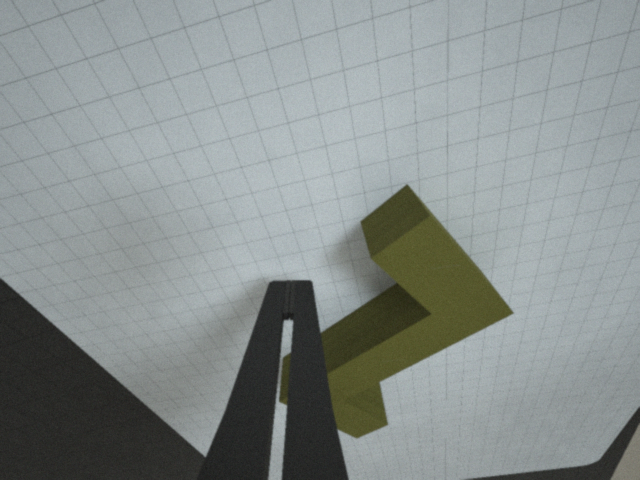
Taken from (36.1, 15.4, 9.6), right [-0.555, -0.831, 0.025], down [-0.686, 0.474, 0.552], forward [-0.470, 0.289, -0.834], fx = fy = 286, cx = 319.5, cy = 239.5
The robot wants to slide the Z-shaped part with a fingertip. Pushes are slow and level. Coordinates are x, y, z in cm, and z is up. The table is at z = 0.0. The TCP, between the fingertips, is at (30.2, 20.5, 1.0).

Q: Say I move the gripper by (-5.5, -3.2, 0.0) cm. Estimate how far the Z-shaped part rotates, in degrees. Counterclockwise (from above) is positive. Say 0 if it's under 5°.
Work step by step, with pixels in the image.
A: The push goes from (291, 283) to (420, 327).
In the image, it goes mostly right.
The center of mass is at (376, 339).
The push's line passes above the center of mass.
Pushing right, above the center of mass, turns it clockwise.
Answer: -24

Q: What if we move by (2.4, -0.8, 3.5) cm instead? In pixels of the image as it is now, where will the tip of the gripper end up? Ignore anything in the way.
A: (251, 306)

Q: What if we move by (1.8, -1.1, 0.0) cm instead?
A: (287, 239)

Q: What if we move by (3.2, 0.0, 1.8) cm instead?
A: (222, 258)

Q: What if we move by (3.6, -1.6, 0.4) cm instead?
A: (260, 199)
